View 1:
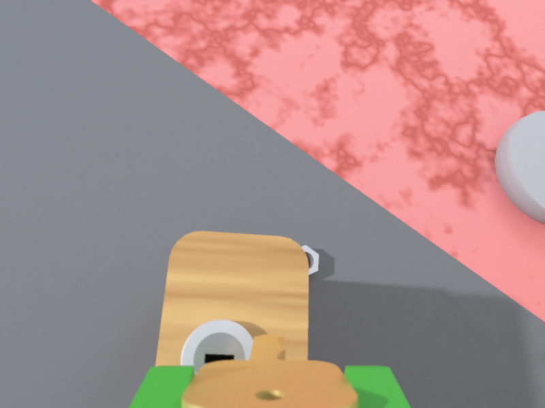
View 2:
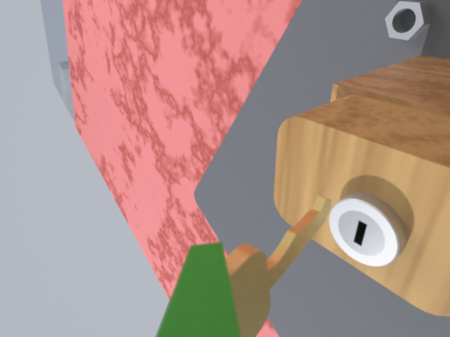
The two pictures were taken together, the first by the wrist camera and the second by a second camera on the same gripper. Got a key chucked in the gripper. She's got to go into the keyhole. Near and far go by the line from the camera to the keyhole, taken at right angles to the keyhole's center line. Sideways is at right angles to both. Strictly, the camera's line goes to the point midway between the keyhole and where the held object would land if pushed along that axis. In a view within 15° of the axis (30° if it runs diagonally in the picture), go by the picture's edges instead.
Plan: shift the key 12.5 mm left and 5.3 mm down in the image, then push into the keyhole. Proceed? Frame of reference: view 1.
Not yet. Swing the key's tail end 6° right and 9° up in the image, pivoting on its tip. Roll it 3° clockwise, as seen from its tail end. Then make that move, and guide it straight in.
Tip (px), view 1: (269,338)
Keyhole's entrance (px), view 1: (219,359)
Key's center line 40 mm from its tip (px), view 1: (269,391)
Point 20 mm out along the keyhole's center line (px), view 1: (218,366)
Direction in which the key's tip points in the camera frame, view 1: [0.00, 0.15, 0.99]
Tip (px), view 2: (327,201)
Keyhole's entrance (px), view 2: (360,233)
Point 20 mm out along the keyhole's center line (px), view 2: (314,270)
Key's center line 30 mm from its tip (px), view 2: (256,284)
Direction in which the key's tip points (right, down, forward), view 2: [0.66, -0.48, 0.58]
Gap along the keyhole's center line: 9.6 mm
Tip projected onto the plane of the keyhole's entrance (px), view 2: (349,187)
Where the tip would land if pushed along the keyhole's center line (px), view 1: (266,338)
